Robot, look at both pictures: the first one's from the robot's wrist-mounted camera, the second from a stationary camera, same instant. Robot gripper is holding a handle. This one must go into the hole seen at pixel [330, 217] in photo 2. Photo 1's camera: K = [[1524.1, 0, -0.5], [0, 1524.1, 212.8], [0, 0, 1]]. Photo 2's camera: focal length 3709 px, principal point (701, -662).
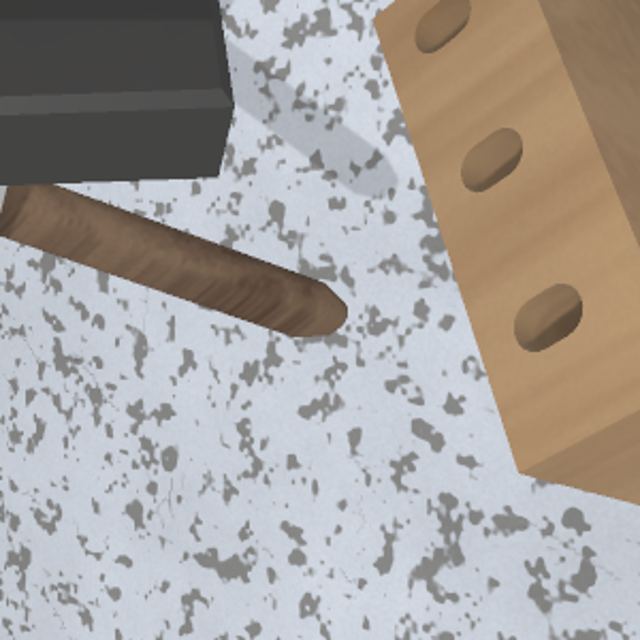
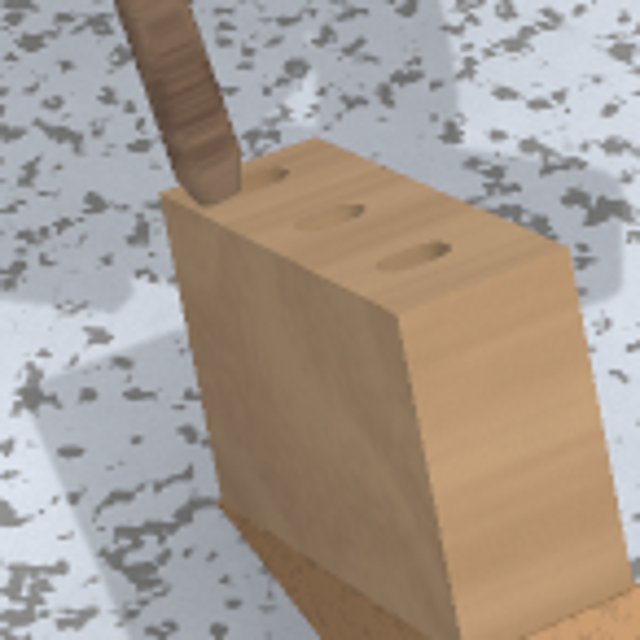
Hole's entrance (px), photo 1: (491, 160)
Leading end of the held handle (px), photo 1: (334, 319)
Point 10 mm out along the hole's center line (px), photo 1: (434, 136)
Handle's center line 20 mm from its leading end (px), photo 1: (193, 269)
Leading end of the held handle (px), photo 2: (220, 198)
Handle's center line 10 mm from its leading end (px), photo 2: (192, 118)
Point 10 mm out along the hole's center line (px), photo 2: (314, 139)
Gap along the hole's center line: 12.2 mm
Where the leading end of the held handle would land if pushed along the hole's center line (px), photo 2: (240, 298)
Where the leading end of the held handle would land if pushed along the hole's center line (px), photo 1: (405, 341)
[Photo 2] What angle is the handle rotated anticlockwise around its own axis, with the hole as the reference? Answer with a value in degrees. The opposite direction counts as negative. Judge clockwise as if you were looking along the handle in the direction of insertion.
-1
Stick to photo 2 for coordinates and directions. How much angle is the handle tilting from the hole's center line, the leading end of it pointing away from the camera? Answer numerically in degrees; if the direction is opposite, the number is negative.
-5
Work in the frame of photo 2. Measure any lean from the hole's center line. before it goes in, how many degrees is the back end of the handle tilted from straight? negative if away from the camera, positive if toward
-5°
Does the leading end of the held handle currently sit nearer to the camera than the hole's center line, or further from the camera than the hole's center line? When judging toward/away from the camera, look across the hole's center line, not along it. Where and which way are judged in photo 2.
Nearer
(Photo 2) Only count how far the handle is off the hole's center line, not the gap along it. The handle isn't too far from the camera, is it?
No, it isn't.
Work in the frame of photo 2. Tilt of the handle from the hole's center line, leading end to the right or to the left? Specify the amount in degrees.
8° right
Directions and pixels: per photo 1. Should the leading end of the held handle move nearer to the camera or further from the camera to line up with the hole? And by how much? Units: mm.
2.3 mm nearer
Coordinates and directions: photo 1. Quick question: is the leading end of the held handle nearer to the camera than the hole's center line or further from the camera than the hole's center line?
Further
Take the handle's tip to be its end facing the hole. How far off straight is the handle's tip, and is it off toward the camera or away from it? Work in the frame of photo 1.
9°, toward the camera
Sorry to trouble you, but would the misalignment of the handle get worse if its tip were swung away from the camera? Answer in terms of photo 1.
No
